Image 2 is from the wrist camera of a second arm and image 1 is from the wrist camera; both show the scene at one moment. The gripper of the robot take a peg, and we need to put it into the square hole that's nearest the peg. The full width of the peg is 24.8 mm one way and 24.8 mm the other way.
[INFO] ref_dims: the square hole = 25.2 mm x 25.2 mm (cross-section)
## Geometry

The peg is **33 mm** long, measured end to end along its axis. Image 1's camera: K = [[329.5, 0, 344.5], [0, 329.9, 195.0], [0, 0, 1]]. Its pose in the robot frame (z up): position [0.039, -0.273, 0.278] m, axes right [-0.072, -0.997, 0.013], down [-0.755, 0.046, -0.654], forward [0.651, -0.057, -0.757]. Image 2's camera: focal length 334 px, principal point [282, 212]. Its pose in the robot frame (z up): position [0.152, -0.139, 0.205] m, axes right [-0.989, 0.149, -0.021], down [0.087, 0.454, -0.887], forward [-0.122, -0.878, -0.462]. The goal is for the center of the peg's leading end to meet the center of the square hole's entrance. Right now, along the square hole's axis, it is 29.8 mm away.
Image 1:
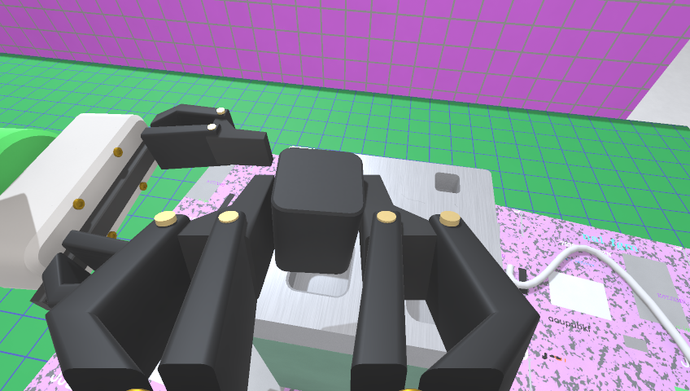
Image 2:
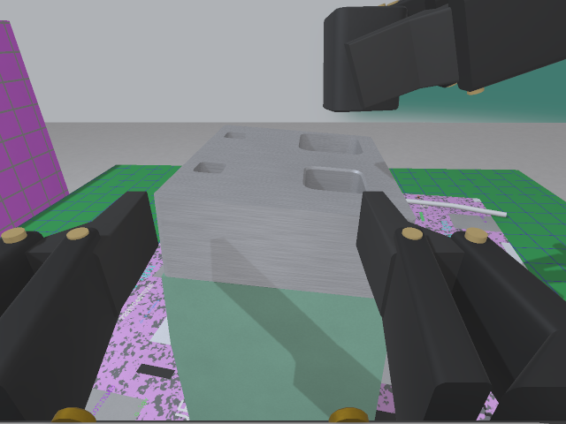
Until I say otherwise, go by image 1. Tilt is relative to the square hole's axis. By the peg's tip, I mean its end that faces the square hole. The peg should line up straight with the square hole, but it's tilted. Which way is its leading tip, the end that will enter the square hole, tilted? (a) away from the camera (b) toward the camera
b
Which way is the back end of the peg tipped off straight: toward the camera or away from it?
The back end is tipped away from the camera.
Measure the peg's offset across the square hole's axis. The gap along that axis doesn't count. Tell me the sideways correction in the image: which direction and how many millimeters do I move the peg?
Right, 1.7 mm
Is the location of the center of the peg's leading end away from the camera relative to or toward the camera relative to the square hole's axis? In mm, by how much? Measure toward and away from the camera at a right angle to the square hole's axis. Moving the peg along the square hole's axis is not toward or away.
toward, 5.0 mm
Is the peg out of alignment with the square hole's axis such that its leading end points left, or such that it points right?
left
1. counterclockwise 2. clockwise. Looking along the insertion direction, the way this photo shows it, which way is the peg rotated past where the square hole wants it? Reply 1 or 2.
1
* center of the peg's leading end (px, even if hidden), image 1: [313, 241]
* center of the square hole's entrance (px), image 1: [321, 264]
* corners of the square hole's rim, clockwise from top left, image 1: [300, 234], [354, 242], [345, 297], [285, 287]
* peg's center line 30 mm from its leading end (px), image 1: [319, 184]
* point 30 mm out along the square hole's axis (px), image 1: [316, 228]
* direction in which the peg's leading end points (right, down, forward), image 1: [-0.12, 0.65, 0.75]
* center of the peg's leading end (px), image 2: [358, 108]
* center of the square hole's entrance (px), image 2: [334, 178]
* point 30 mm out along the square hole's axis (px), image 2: [344, 107]
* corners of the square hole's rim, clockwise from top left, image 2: [306, 166], [360, 170], [368, 193], [304, 187]
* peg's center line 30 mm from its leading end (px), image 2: [362, 21]
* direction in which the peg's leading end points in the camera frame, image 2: [0.03, 0.93, 0.36]
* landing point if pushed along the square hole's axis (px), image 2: [346, 179]
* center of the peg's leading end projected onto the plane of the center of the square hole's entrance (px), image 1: [319, 275]
